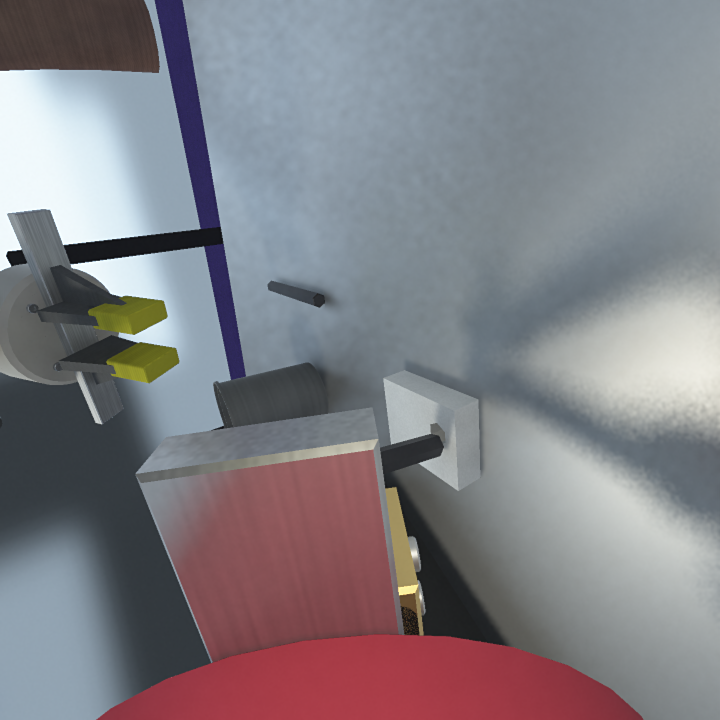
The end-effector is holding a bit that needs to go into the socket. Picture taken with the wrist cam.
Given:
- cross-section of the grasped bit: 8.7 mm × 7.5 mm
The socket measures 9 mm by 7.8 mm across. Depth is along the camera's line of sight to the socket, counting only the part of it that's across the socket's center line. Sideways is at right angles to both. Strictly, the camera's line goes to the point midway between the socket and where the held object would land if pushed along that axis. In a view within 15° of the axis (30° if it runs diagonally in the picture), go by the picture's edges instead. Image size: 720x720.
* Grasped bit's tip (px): (436, 444)
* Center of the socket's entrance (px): (437, 433)
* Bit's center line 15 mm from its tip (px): (405, 453)
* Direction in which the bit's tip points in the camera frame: [0.84, -0.09, 0.54]
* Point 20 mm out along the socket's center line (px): (394, 455)
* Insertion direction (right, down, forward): [0.84, -0.28, 0.46]
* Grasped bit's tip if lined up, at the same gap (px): (433, 435)
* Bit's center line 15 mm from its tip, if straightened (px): (404, 461)
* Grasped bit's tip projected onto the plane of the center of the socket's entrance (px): (440, 442)

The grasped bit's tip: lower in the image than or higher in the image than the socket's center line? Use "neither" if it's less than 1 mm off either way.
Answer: Lower

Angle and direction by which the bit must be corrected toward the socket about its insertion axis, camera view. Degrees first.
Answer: 16° counterclockwise

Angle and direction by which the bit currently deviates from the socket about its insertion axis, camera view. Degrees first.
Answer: 16° clockwise

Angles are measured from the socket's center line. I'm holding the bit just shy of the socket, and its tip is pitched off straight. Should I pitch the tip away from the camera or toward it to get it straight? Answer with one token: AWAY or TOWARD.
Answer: TOWARD
